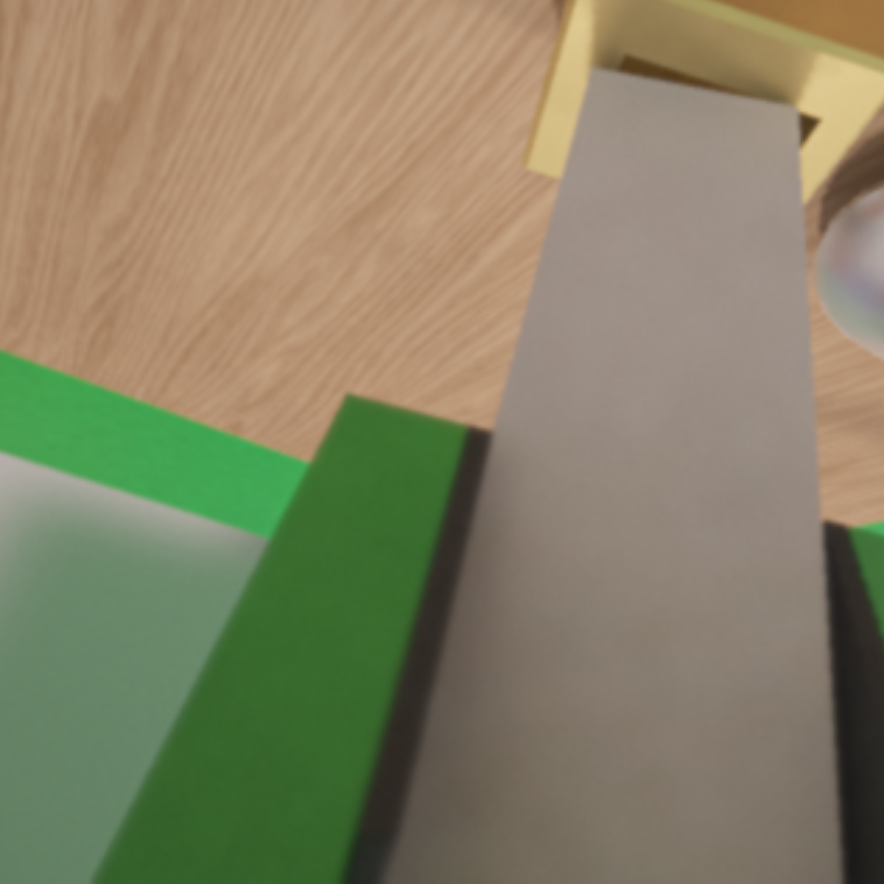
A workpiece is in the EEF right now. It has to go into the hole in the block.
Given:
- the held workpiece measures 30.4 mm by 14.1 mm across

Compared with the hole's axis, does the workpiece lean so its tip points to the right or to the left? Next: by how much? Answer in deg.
left, 2°
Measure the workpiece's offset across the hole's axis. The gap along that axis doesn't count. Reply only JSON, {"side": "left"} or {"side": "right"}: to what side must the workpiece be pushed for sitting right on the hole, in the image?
{"side": "right"}
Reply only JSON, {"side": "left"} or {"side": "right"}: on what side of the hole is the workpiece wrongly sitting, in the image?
{"side": "left"}
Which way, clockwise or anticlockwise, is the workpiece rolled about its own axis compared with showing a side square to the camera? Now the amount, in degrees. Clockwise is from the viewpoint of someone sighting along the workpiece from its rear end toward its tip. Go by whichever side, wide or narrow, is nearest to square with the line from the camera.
clockwise, 6°
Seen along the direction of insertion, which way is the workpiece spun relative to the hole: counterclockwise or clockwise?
It's spun counterclockwise.
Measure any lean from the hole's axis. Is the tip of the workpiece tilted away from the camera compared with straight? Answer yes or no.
yes
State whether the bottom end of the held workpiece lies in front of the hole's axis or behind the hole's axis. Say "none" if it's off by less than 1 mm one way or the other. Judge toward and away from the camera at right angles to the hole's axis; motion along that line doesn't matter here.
none
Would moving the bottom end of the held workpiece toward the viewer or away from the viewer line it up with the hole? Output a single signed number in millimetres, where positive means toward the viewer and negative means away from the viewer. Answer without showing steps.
-0.3
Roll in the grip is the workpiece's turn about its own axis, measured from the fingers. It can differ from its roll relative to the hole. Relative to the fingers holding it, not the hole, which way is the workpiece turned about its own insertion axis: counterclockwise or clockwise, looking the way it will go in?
Counterclockwise
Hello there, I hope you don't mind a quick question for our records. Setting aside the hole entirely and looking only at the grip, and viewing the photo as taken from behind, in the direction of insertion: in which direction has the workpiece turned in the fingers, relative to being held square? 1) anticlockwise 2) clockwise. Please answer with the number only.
1
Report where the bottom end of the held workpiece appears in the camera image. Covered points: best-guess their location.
(685, 125)
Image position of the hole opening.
(708, 118)
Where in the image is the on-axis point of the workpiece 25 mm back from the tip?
(672, 243)
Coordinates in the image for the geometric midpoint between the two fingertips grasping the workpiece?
(634, 538)
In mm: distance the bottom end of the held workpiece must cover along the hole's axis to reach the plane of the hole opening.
2.5 mm
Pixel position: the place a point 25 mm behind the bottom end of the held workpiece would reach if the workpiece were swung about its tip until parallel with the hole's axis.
(662, 262)
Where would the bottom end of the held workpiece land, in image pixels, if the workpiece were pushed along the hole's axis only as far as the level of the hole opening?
(687, 114)
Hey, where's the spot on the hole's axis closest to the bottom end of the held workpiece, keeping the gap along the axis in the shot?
(706, 130)
